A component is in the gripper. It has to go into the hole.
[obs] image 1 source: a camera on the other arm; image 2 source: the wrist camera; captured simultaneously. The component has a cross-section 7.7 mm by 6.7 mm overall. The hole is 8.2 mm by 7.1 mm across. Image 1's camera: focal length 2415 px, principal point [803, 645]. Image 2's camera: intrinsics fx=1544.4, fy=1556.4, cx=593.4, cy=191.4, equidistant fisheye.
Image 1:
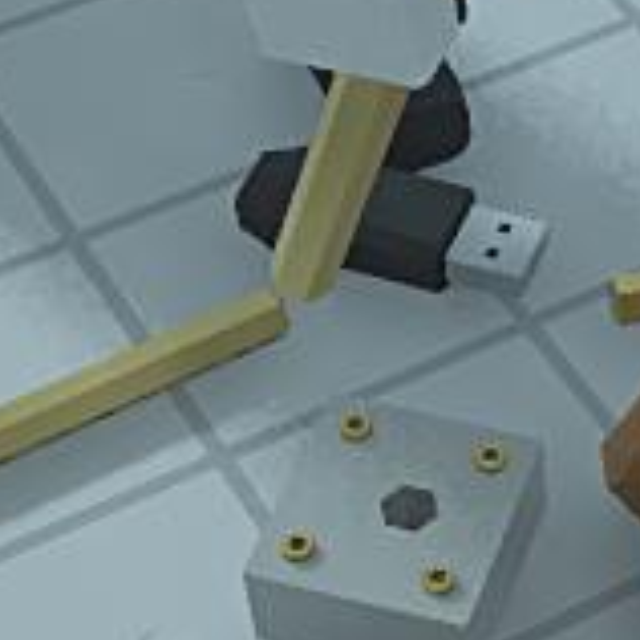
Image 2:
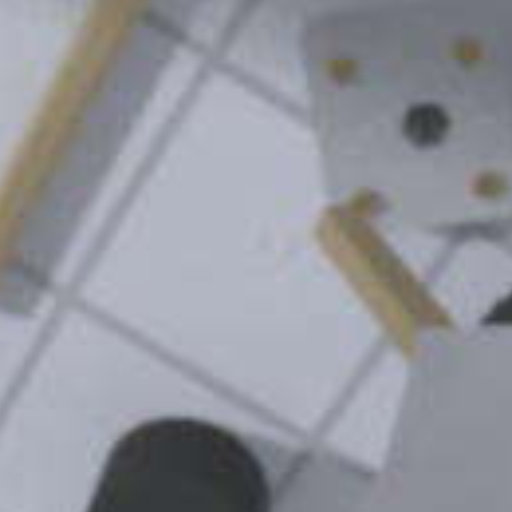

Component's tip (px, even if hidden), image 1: [300, 278]
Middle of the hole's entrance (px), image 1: [409, 508]
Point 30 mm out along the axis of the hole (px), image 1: [390, 349]
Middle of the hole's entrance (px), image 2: [426, 125]
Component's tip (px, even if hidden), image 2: [339, 227]
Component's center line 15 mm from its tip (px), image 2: [378, 276]
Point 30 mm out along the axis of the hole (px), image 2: [423, 194]
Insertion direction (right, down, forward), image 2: [-0.09, -0.34, 0.94]
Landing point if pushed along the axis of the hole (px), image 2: [356, 133]
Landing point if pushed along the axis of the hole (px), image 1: [333, 488]

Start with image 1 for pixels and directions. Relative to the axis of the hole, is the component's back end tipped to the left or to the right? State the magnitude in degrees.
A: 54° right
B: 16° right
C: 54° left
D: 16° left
B

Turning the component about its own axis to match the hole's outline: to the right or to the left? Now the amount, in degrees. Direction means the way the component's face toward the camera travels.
5° right

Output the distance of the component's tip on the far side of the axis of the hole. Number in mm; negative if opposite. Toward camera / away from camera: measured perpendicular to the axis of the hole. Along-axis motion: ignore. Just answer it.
5

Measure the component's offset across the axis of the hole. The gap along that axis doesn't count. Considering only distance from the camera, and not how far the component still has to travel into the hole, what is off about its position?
It is too far from the camera

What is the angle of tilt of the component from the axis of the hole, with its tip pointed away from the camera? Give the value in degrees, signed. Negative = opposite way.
15

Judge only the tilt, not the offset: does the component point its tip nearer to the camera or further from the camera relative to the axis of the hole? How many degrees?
15° further

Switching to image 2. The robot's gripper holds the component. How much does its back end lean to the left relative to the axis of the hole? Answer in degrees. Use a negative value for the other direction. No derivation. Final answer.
-21

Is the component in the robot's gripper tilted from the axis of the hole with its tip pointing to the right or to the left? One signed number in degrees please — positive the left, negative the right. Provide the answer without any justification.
21
